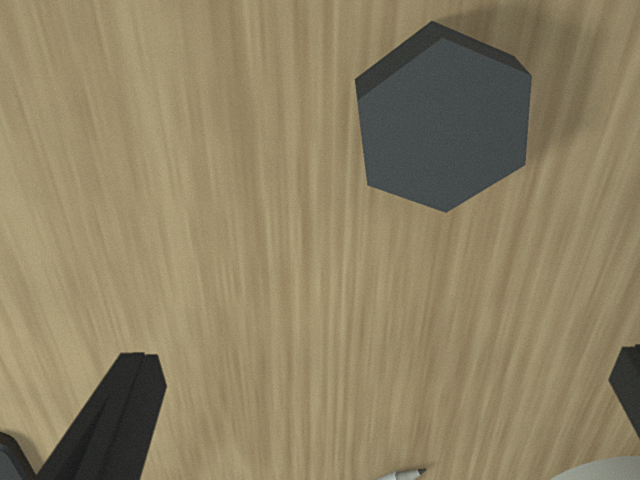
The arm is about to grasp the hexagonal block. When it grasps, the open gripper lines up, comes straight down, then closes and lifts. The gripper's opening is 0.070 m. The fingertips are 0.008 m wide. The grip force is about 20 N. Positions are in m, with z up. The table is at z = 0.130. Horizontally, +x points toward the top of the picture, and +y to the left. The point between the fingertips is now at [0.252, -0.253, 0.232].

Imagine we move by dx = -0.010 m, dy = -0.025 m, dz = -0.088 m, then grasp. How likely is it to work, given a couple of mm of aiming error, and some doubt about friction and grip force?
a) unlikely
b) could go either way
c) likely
c

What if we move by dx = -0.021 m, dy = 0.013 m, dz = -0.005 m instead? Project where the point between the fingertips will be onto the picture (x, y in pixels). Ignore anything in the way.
[304, 420]

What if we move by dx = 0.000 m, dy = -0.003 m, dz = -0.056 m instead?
[377, 184]

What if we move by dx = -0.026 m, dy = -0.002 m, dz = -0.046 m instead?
[368, 295]
